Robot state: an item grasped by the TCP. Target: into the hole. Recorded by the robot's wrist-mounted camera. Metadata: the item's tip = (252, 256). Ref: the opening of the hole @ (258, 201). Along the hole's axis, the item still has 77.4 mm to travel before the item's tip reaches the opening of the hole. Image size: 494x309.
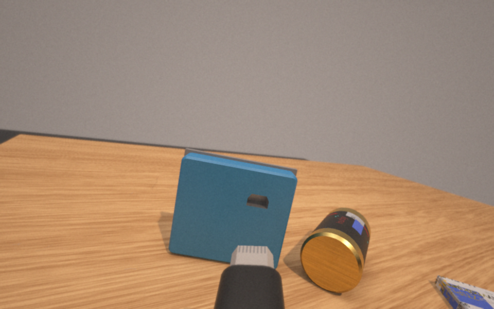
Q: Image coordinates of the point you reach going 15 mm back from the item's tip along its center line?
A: (250, 289)
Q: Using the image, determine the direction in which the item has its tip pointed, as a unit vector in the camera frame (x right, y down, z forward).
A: [0.06, -0.25, 0.97]
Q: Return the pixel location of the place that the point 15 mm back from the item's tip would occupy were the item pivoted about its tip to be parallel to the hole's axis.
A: (253, 285)
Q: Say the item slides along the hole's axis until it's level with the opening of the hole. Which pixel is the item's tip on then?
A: (249, 188)
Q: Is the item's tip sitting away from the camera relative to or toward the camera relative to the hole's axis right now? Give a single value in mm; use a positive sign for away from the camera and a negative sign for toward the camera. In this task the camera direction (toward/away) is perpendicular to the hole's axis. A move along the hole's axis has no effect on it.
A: -9
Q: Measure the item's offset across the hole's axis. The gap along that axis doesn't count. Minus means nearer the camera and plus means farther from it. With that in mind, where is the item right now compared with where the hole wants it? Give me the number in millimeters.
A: -9 mm
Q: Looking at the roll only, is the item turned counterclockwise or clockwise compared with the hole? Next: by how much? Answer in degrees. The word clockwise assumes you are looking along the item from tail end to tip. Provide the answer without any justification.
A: 10.9° counterclockwise
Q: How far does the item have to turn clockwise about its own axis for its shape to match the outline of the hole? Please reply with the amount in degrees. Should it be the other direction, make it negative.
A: 10.9
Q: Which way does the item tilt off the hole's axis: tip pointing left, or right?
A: Right
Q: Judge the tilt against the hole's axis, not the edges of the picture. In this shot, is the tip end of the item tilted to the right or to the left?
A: It's tilted to the right.
